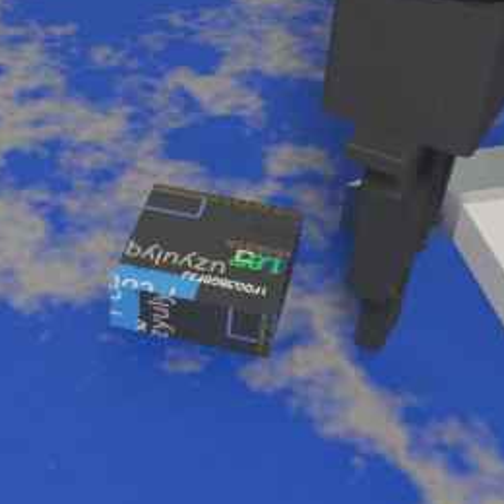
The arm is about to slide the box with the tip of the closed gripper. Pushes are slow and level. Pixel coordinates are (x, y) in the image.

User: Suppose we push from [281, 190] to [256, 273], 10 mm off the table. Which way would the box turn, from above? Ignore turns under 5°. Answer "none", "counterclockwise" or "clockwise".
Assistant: clockwise

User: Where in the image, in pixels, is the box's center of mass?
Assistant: [208, 267]
